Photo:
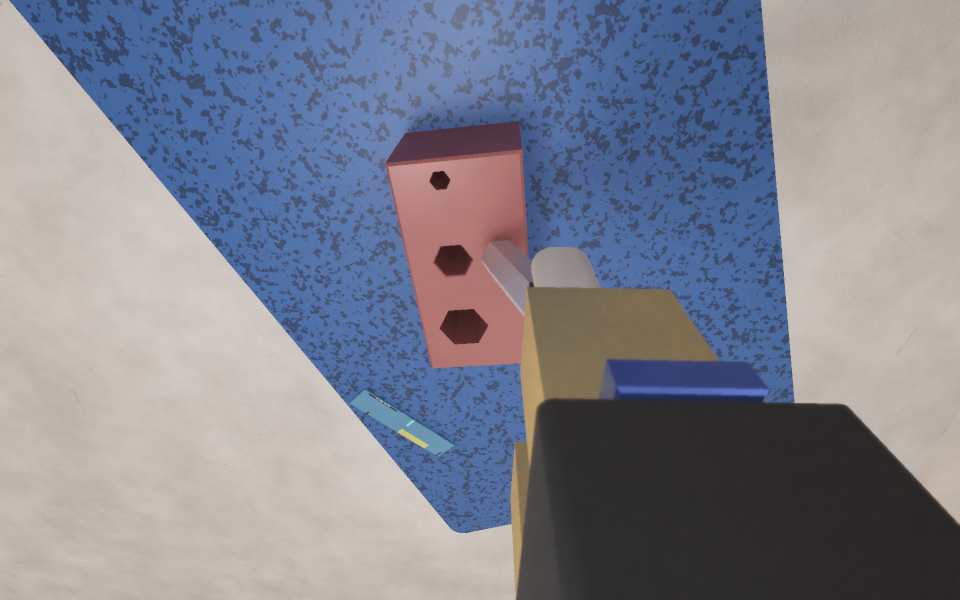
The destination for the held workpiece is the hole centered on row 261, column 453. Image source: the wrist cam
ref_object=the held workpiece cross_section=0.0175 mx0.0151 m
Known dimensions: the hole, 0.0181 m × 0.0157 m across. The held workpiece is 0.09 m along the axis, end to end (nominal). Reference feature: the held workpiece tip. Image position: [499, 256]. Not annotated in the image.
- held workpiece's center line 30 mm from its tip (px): [521, 281]
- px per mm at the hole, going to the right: 2.2
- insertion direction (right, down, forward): [0.04, -0.56, 0.83]
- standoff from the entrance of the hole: 4 mm
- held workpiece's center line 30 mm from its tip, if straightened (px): [498, 293]
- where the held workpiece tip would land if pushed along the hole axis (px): [499, 252]
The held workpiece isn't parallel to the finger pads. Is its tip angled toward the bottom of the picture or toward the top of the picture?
down
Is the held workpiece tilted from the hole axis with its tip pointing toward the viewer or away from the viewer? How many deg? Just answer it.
away, 11.3°
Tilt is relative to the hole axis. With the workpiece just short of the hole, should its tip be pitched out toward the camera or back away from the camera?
Out toward the camera
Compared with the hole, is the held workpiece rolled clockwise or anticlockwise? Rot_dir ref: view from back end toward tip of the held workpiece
clockwise
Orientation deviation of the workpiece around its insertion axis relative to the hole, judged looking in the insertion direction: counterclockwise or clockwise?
clockwise
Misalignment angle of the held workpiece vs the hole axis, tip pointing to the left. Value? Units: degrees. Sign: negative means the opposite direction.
16.4
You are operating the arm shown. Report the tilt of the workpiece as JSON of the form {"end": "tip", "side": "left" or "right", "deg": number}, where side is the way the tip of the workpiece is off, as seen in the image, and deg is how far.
{"end": "tip", "side": "left", "deg": 16.4}
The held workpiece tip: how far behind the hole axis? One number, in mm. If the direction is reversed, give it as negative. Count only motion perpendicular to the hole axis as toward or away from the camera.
-7
